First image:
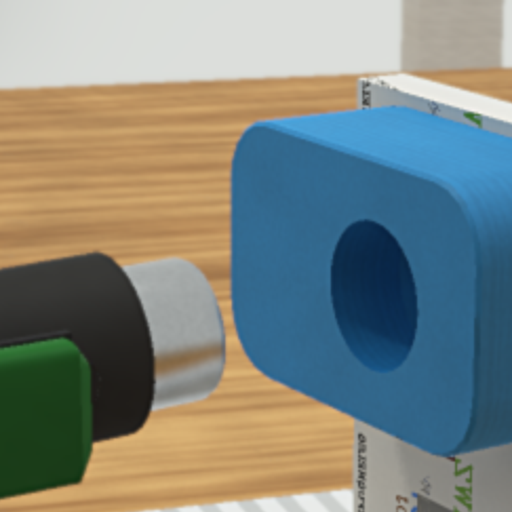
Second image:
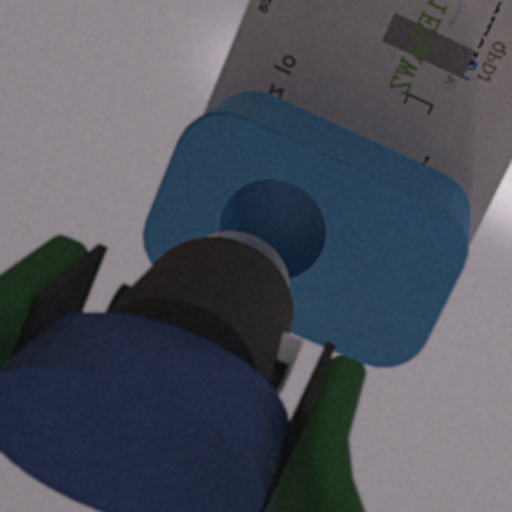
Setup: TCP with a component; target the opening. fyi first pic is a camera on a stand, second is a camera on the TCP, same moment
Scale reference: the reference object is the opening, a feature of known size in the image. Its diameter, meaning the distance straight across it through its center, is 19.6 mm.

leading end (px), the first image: [191, 328]
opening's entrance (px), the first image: [373, 296]
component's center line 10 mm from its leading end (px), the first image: [117, 342]
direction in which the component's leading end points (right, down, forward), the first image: [0.82, -0.20, 0.53]
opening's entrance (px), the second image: [272, 230]
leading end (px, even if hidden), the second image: [234, 283]
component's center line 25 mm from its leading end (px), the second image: [189, 350]
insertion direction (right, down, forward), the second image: [0.00, -0.24, 0.97]
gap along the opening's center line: 27 mm
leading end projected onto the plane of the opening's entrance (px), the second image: [272, 230]
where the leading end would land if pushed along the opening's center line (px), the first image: [373, 297]
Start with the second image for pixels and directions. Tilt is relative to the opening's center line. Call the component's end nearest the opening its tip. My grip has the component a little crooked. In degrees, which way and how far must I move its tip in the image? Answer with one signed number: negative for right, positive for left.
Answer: -2°
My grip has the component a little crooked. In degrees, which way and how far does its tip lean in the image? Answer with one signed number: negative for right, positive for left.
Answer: 2°
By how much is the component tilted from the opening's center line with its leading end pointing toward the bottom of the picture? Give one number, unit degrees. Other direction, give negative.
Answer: +1
